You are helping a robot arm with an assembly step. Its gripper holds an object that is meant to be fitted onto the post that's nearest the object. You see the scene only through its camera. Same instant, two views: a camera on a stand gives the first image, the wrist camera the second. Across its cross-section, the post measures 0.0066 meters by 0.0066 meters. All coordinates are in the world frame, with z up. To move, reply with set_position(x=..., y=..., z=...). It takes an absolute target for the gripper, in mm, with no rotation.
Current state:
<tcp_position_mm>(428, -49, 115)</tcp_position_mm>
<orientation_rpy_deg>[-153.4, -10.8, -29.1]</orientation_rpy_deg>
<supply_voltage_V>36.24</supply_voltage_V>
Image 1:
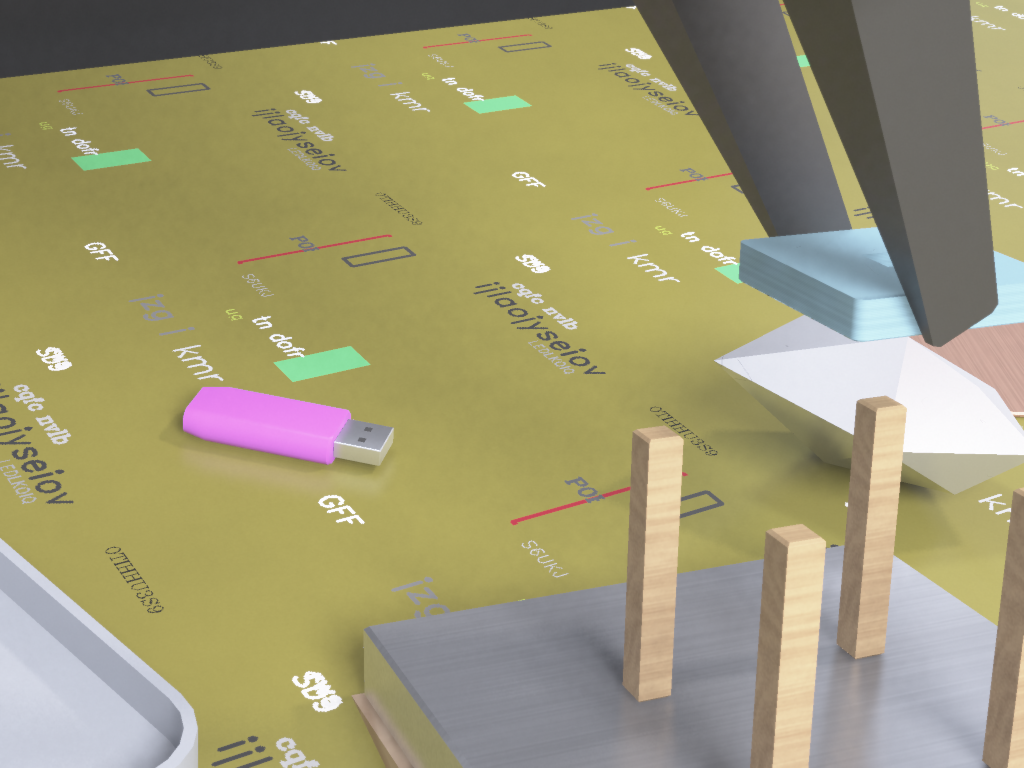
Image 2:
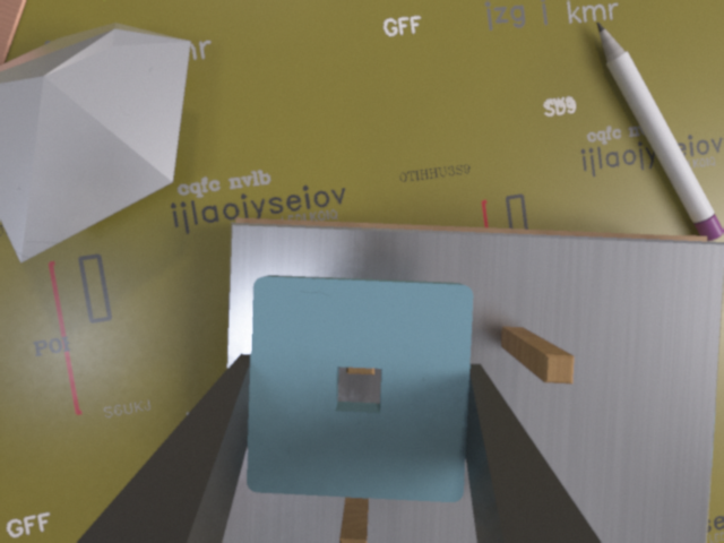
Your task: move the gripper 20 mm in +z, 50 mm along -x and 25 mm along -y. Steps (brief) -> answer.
Now at (428, -49, 115)
Move by (-50, -25, 20)
x: 428 - 50 = 378
y: -49 - 25 = -74
z: 115 + 20 = 135
Answer: set_position(x=378, y=-74, z=135)
